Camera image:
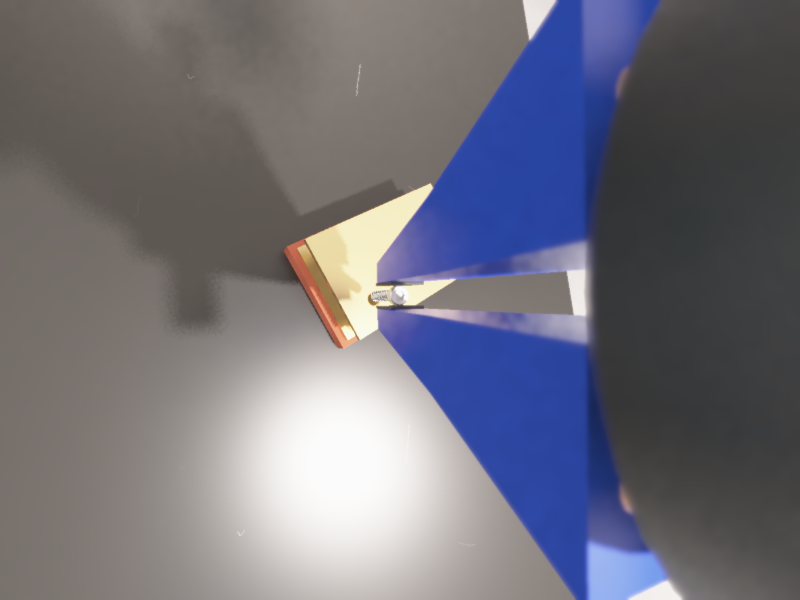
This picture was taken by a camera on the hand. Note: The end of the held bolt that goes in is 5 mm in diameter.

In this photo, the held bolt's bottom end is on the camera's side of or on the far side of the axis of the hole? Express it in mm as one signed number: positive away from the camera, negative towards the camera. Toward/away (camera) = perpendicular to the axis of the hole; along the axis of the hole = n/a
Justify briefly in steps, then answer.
Tip at (375, 295), hole at (373, 299)
Gap along the axis ≈ 12.7 mm
Pushed straight in, it lands at (365, 299)
Its miss has a component of 8.1 px towards the camera
Scale that way ≈ 1.87 px/mm
Offset = 8.1 / 1.87 = 4.3 mm
So: -4.3
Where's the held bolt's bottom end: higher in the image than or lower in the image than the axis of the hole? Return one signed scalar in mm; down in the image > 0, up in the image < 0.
-1.2
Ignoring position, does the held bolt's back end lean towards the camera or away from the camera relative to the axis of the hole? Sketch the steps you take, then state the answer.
If it were straight, the held bolt would be seen about 24° from end-on
It's seen about 18° from end-on
Its back end leans 24 - 18 = 6° towards the camera, so its tip points away from the camera
So: Towards
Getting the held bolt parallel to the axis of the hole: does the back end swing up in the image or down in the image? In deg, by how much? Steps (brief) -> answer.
Tip at (375, 295)
20 mm back along its center line: (391, 295)
If it were straight, that would be at (394, 290)
The difference has a component of 4.3 px down in the image
At about 2.44 px/mm, that's 4.3 / 2.44 = 1.8 mm
Its back end leans asin(1.8 / 20) = 5° that way, so its tip points up in the image
So: Up, 5 deg
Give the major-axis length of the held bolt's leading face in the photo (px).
10 px
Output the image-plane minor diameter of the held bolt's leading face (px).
10 px
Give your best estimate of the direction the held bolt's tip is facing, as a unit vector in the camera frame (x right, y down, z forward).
[-0.38, -0.01, 0.93]
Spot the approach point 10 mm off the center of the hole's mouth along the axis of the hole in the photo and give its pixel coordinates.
(382, 296)
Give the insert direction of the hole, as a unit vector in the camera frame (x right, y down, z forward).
[-0.45, 0.11, 0.89]
